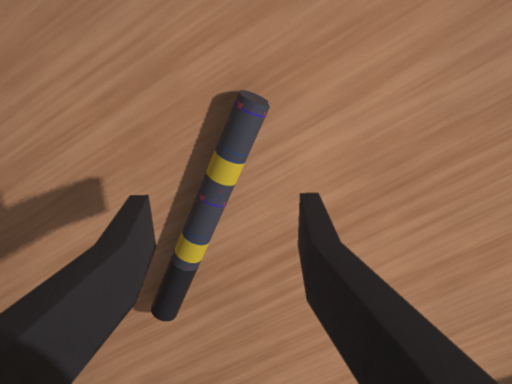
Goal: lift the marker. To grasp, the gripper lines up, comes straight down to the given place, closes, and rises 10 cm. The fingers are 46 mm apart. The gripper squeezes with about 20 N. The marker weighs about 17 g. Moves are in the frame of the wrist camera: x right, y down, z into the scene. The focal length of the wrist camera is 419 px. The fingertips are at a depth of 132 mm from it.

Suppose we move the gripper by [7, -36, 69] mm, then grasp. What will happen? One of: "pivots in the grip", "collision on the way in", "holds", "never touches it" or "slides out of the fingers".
holds
